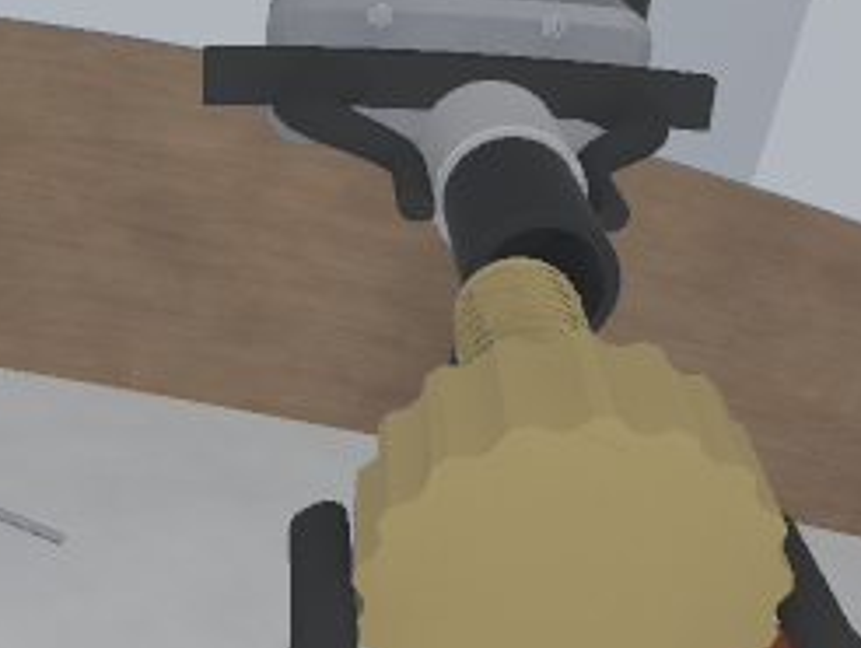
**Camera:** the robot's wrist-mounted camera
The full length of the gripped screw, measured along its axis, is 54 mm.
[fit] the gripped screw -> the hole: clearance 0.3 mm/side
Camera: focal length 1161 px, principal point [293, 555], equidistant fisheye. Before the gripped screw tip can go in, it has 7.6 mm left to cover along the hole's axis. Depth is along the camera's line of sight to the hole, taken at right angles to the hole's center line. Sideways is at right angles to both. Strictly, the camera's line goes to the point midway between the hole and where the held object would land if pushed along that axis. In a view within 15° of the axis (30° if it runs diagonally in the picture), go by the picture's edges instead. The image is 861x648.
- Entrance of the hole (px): [543, 286]
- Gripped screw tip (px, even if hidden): [516, 312]
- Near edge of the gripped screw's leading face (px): [498, 262]
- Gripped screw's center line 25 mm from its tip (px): [540, 424]
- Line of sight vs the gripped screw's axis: 28 degrees
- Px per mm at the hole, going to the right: 7.7
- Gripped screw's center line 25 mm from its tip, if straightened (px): [550, 425]
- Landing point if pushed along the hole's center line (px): [508, 285]
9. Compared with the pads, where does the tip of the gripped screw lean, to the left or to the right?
Right
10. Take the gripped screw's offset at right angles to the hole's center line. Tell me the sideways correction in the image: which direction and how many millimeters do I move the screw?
Right, 4.3 mm
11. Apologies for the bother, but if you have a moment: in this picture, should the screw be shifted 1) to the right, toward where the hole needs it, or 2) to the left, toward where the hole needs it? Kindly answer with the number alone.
1
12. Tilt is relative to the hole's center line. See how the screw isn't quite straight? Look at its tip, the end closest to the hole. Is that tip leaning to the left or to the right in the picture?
Right
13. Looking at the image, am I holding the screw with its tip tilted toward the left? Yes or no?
No
